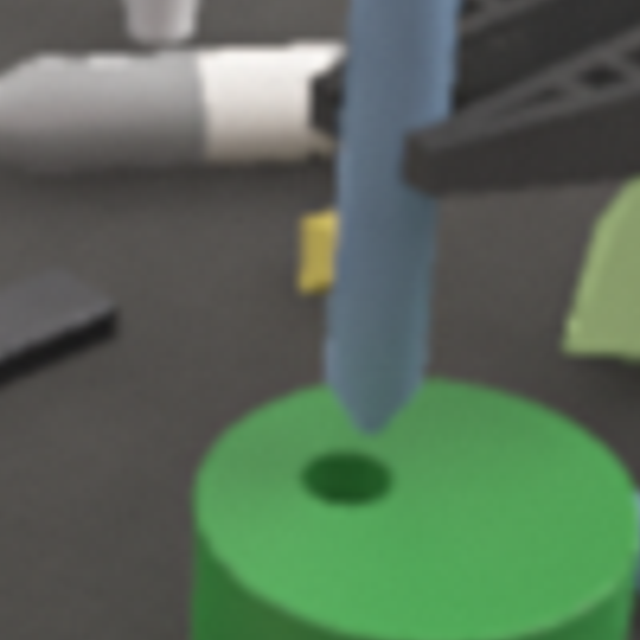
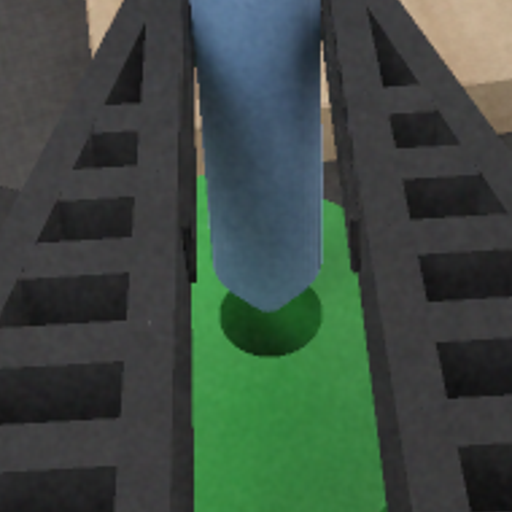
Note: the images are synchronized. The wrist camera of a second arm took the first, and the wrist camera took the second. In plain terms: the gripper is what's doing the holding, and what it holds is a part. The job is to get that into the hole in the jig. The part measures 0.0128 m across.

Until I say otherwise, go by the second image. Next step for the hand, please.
Shift the part 3.4 mm further from the camera. Then guide it straight in.
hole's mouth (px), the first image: (347, 478)
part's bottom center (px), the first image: (369, 426)
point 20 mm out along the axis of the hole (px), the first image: (355, 354)
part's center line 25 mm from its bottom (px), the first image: (383, 262)
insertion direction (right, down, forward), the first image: [-0.03, 0.88, 0.48]
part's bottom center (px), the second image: (268, 298)
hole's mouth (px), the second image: (270, 313)
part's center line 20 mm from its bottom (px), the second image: (263, 185)
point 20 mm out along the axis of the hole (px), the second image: (262, 203)
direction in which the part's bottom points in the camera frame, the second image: [0.05, 0.79, 0.61]
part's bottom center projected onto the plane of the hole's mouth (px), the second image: (271, 336)
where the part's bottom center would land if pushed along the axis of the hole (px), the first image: (366, 470)
